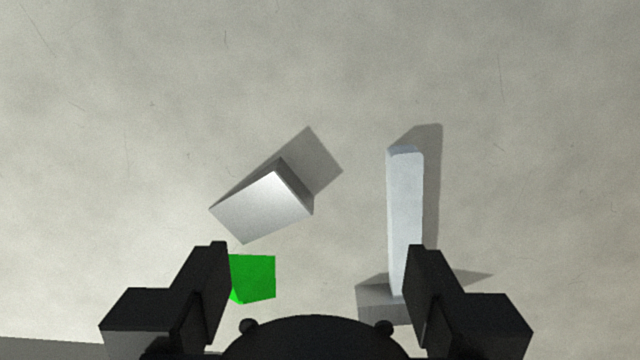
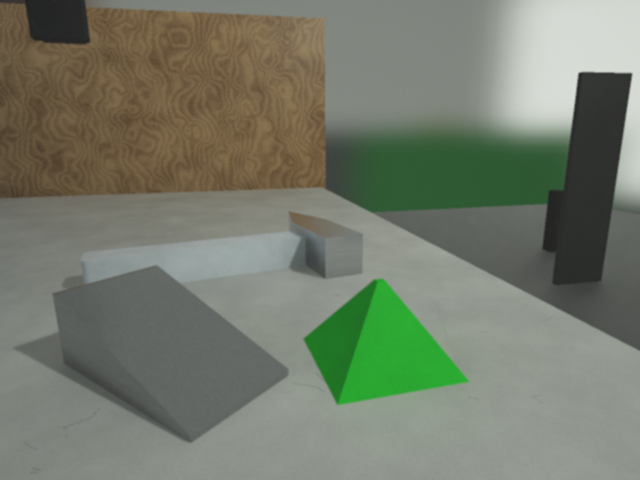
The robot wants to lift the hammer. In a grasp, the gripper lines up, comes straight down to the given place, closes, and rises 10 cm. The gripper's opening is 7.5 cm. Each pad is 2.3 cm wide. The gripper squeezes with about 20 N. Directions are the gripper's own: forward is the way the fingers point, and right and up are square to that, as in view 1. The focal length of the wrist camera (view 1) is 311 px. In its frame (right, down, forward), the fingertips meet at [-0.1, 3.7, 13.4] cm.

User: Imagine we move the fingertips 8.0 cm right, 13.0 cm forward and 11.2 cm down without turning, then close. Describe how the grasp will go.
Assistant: It's held firmly, and lifts cleanly.
